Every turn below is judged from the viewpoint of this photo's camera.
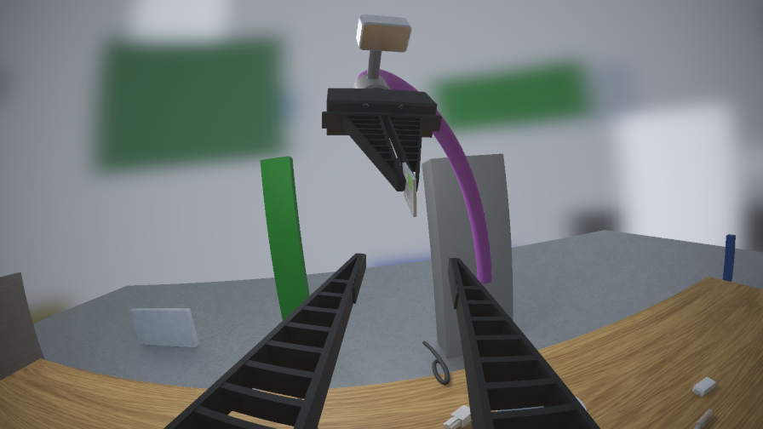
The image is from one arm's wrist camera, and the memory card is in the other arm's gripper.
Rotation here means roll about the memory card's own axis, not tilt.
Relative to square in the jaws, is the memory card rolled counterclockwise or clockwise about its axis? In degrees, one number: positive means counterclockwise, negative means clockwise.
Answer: +7
